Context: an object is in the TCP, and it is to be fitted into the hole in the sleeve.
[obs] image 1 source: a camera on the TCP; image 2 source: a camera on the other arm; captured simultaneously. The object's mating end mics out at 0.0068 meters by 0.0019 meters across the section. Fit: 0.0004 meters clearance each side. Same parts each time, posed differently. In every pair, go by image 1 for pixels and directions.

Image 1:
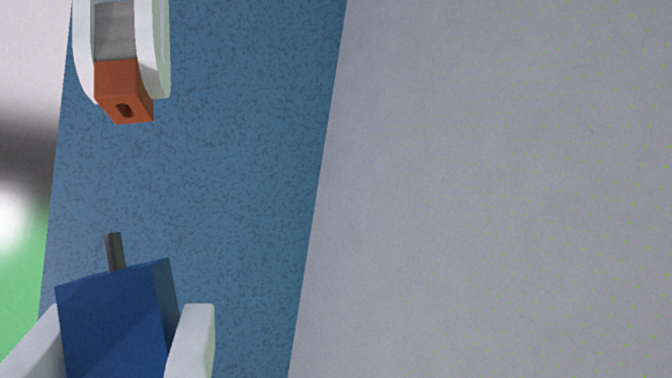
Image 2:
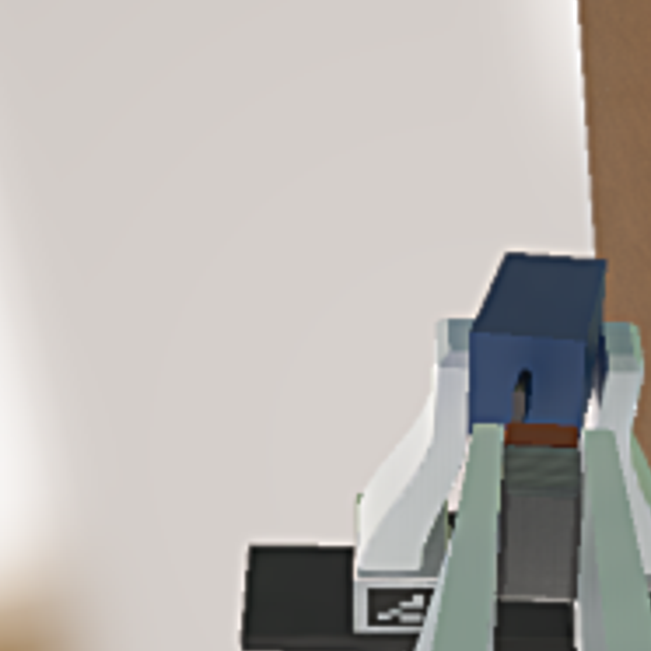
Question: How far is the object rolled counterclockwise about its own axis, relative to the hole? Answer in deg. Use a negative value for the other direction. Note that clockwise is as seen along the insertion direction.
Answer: 0.0

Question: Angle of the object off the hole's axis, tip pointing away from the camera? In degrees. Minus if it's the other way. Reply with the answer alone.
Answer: -5.4

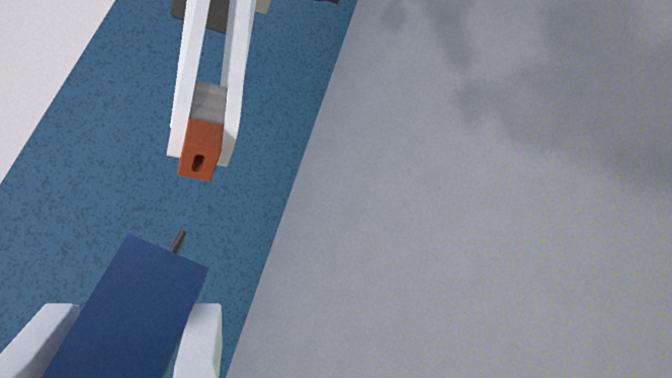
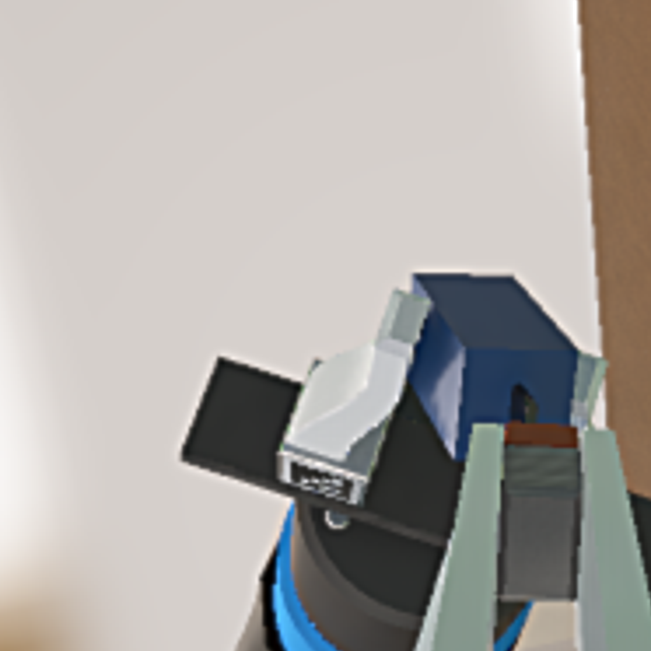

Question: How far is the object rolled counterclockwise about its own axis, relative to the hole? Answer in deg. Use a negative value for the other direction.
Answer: 3.0

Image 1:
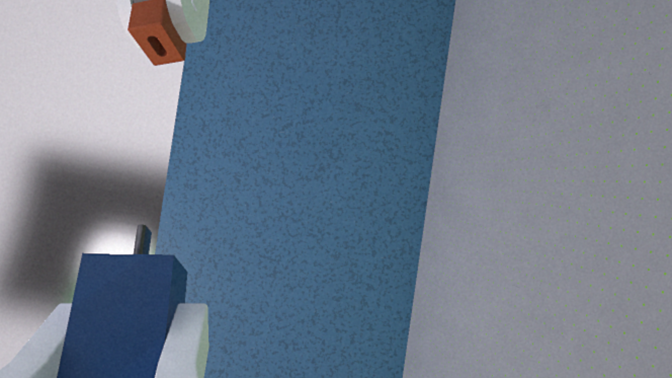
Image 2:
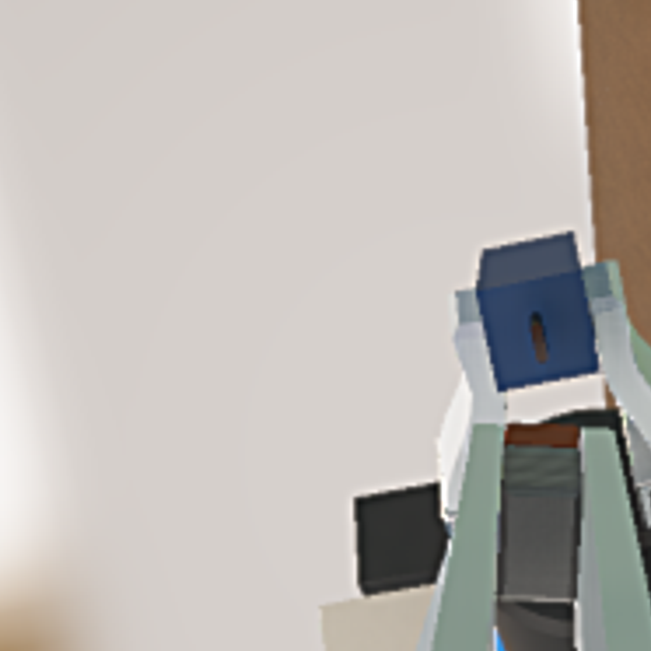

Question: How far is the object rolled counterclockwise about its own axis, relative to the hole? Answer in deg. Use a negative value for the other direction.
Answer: -14.2

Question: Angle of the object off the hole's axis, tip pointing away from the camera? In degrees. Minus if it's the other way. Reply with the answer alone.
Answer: 0.6
